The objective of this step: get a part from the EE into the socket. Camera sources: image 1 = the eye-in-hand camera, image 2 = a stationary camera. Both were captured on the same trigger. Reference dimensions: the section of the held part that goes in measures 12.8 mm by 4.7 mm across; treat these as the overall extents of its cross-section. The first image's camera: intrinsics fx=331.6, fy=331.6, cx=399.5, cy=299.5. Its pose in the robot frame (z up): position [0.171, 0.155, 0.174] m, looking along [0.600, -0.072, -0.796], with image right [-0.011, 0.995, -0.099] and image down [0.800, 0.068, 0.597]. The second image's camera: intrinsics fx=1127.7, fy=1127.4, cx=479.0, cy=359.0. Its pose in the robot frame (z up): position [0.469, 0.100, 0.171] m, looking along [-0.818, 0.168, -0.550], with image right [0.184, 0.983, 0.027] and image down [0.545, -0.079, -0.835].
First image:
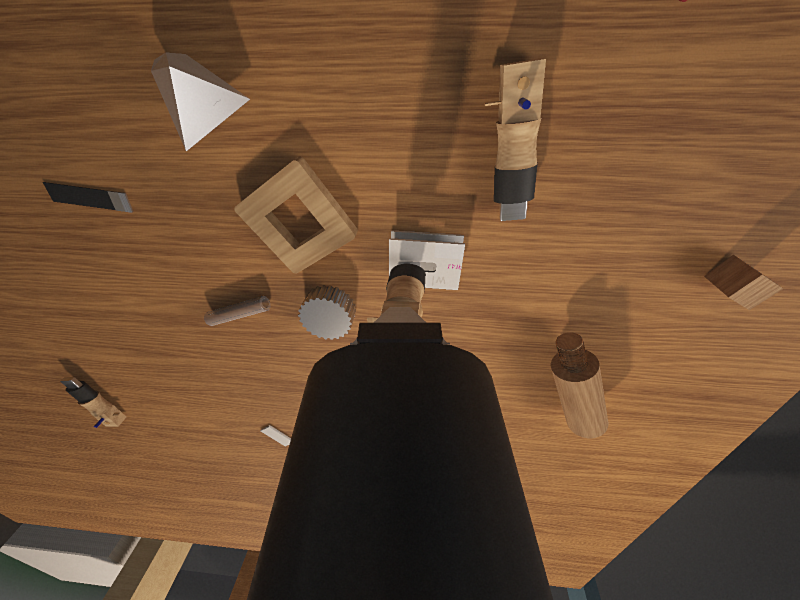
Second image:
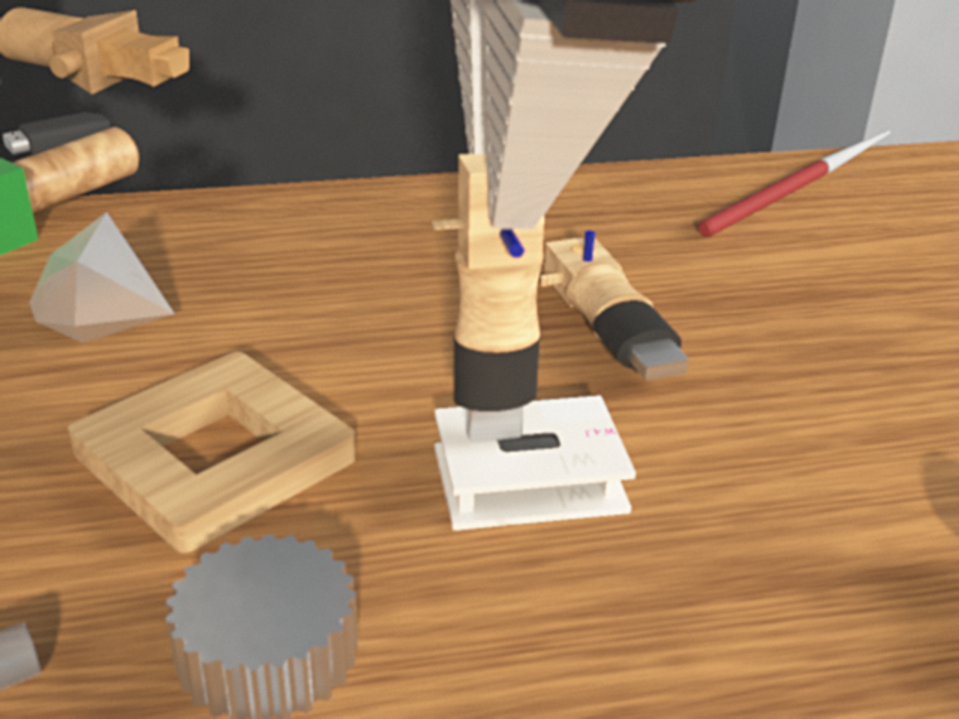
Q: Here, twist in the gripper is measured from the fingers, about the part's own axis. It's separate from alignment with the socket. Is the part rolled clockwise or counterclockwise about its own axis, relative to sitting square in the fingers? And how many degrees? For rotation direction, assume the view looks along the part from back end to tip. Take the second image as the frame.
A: Counterclockwise, 1.3°

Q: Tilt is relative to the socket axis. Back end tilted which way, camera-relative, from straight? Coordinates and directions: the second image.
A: Away from the camera.

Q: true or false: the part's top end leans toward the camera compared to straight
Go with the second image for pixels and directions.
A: false

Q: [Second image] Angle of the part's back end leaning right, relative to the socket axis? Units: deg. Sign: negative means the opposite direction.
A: -0.7

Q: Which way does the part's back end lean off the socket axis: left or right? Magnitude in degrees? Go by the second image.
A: Left, 0.7°

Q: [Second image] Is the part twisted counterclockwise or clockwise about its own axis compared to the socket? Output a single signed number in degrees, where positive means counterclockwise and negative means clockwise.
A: 2.6

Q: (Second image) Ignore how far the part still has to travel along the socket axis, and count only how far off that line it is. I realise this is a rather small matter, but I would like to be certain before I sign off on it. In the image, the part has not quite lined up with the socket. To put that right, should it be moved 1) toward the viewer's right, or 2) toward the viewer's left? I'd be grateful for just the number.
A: 1

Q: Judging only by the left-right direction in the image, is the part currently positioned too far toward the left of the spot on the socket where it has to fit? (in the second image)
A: Yes
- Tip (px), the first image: (409, 265)
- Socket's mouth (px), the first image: (423, 267)
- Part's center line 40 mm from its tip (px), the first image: (402, 305)
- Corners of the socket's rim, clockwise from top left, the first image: (410, 261), (436, 263), (435, 272), (410, 270)
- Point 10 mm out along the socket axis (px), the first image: (422, 276)
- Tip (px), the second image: (494, 434)
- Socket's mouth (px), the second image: (529, 442)
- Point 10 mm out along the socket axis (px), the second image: (531, 407)
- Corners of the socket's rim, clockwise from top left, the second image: (495, 436), (556, 431), (562, 448), (500, 453)
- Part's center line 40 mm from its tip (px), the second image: (498, 277)
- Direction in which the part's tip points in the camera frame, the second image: [-0.02, 0.87, 0.50]
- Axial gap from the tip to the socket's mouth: 1.8 mm
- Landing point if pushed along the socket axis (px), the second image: (493, 440)
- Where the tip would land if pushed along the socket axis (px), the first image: (409, 263)

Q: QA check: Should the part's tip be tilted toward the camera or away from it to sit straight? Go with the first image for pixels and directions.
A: The tip should be tilted 3.6° toward the camera.

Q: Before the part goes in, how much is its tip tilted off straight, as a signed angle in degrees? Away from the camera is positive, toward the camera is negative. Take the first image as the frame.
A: +3.6°
